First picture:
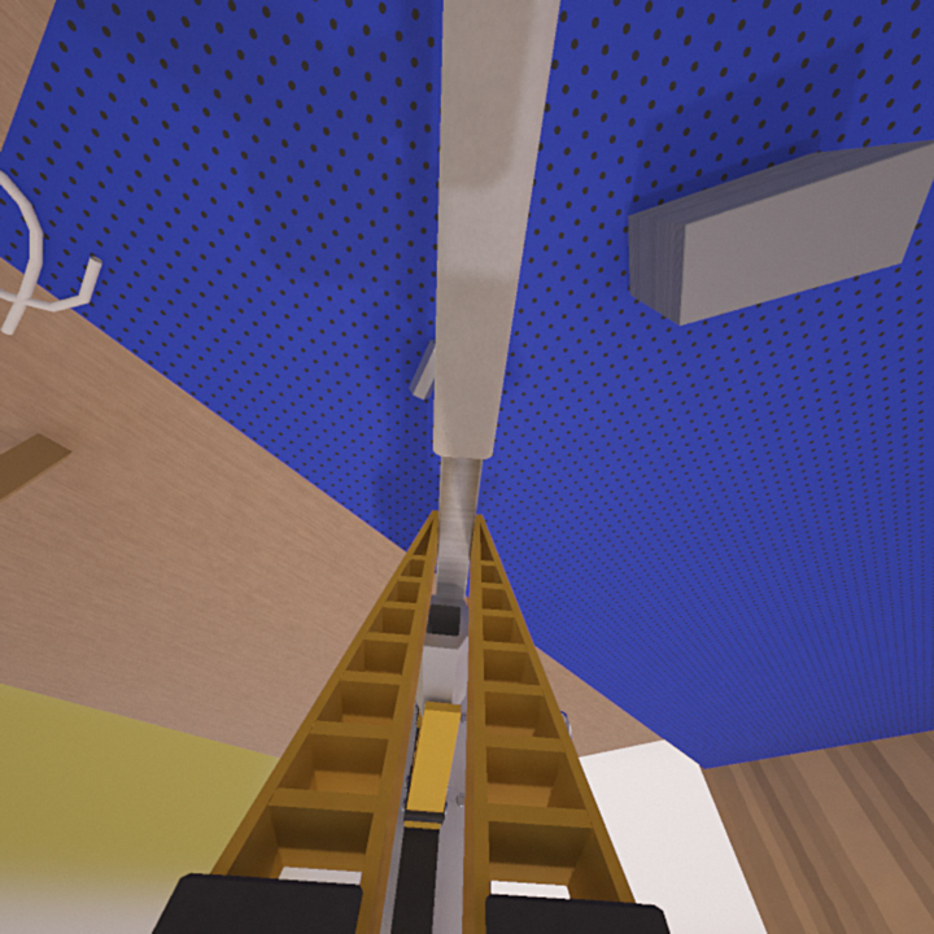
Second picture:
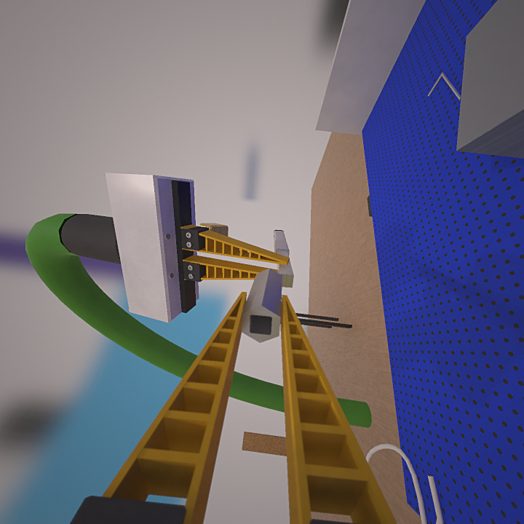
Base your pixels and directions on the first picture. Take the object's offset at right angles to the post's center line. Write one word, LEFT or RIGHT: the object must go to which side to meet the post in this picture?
RIGHT
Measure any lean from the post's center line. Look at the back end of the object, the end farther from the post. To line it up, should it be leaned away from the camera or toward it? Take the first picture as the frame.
Away
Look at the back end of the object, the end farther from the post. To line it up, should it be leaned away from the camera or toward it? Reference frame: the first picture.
Away
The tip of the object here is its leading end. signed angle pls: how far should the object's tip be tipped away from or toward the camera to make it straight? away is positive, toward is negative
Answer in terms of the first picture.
-4°
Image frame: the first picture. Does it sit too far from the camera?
No.
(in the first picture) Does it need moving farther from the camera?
Yes.
